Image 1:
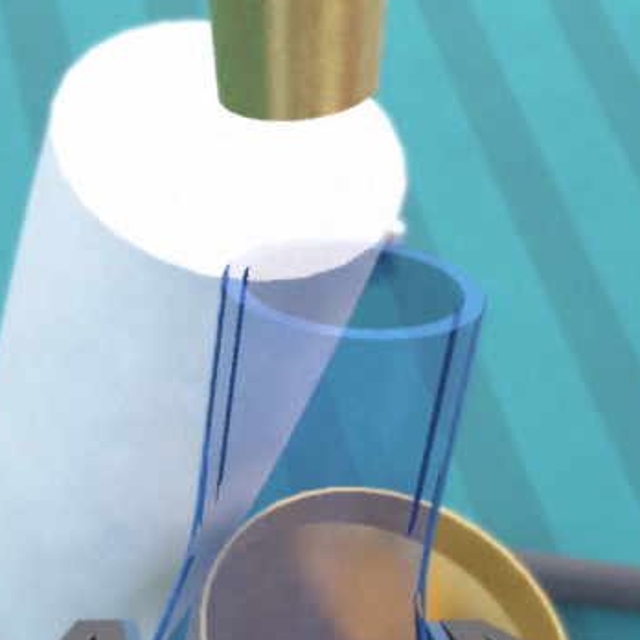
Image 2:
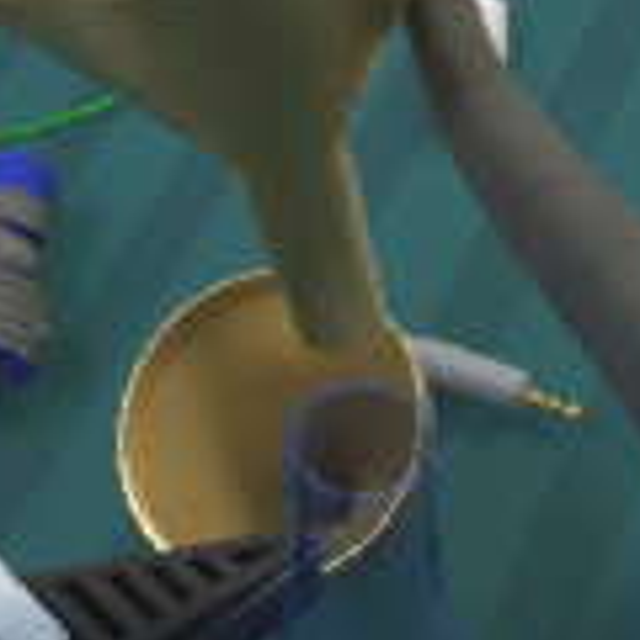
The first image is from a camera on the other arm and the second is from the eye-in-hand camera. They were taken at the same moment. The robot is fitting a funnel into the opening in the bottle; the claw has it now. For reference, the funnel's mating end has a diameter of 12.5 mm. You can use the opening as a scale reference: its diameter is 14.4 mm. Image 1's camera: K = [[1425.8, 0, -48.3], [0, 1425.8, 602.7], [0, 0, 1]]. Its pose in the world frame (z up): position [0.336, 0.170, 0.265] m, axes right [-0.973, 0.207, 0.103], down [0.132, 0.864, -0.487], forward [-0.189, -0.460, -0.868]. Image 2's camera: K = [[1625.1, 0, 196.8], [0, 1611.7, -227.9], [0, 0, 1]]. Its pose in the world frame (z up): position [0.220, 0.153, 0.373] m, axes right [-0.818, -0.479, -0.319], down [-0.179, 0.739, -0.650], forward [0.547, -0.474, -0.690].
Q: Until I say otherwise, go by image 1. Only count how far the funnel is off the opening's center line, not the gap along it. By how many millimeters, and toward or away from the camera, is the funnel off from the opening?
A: 1.0 mm away from the camera.
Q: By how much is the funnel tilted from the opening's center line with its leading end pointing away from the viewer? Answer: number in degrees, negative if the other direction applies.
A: 9
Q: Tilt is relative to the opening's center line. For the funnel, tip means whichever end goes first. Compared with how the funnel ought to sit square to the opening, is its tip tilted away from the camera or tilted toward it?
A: Away from the camera
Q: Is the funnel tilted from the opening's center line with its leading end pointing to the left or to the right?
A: right
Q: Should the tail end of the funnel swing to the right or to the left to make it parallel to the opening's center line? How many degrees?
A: right, 7°
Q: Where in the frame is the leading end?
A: (297, 87)
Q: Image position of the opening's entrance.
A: (352, 284)
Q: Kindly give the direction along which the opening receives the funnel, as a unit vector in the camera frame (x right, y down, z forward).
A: [0.00, 0.82, 0.57]
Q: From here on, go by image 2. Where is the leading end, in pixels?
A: (340, 319)
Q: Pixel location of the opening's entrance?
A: (362, 438)
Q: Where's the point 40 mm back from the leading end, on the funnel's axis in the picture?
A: (247, 14)
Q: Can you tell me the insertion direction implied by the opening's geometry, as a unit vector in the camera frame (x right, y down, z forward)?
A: [0.07, 0.91, 0.41]
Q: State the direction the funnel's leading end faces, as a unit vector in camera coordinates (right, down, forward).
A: [0.27, 0.90, 0.35]
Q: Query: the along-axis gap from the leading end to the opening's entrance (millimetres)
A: 12.2 mm
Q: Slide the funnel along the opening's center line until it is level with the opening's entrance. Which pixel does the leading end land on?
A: (345, 402)
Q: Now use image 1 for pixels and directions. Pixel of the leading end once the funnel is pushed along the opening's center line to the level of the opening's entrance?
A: (272, 271)
